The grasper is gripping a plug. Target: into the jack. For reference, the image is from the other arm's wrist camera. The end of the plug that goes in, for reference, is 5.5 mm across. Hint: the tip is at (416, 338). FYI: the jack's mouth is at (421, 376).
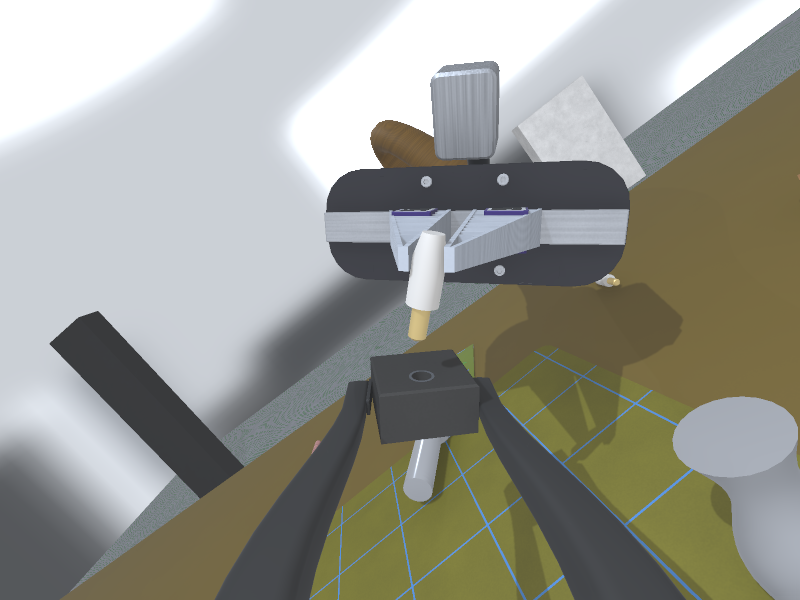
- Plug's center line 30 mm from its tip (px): (432, 240)
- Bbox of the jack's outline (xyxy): [411, 371, 431, 380]
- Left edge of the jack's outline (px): (411, 376)
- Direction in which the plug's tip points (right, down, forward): [-0.13, 0.93, 0.33]
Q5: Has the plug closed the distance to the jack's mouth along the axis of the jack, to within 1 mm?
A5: No
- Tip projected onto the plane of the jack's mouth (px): (417, 375)
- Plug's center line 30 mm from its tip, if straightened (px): (414, 238)
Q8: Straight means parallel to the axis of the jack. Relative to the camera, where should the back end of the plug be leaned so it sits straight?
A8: Away from the camera
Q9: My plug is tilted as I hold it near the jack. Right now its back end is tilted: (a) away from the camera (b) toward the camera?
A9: b
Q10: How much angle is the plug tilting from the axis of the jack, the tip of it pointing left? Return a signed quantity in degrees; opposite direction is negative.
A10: 9
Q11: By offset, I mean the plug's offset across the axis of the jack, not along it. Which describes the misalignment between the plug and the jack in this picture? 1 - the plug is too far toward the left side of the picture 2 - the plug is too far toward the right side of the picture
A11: 1
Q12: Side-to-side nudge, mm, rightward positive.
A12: 1.3 mm
